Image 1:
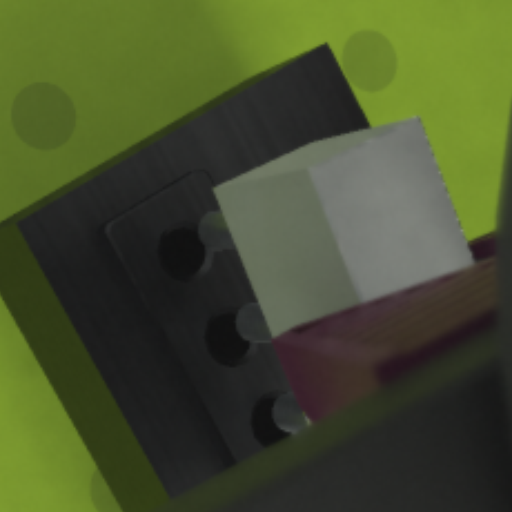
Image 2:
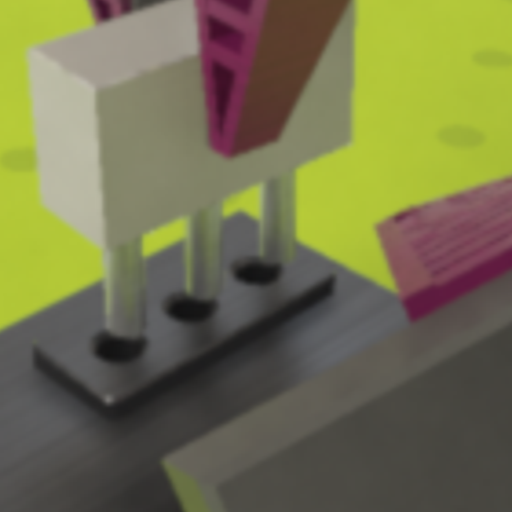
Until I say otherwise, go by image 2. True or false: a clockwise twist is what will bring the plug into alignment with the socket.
False
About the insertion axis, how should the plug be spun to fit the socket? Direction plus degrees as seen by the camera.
CCW 5.8°
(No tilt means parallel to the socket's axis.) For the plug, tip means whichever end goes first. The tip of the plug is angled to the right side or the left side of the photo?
It is angled to the right side.
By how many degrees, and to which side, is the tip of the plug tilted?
2.0° to the right
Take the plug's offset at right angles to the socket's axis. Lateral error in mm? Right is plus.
2 mm
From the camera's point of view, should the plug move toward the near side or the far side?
Toward the far side.
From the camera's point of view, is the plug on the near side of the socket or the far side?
The near side.
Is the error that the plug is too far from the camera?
No
